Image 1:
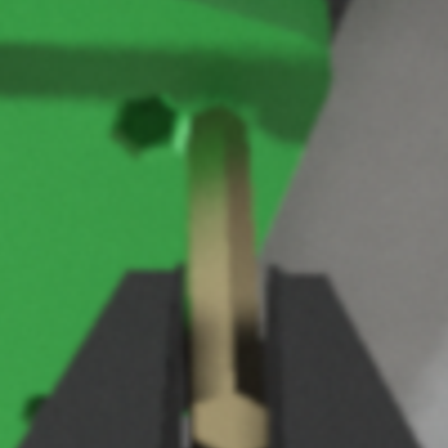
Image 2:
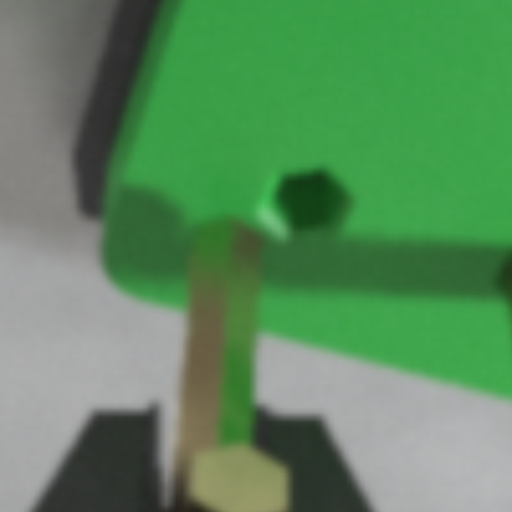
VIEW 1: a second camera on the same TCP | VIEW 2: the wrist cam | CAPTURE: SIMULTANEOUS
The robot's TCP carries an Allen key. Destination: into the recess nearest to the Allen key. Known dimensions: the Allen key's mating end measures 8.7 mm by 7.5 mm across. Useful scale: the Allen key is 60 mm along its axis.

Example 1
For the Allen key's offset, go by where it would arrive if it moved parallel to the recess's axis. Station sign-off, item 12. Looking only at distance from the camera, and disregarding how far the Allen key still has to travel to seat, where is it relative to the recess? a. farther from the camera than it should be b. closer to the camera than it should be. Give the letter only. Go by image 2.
a

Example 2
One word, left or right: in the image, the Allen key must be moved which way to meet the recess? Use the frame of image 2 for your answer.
right

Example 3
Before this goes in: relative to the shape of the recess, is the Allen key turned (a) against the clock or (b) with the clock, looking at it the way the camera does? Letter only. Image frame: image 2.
a

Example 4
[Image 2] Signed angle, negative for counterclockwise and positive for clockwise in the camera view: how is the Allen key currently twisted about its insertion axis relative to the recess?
-8°

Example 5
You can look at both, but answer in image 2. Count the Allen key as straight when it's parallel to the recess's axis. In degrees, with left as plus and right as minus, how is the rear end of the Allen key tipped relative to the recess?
+2°

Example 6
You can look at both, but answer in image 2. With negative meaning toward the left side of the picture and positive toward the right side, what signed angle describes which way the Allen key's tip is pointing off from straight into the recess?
+2°
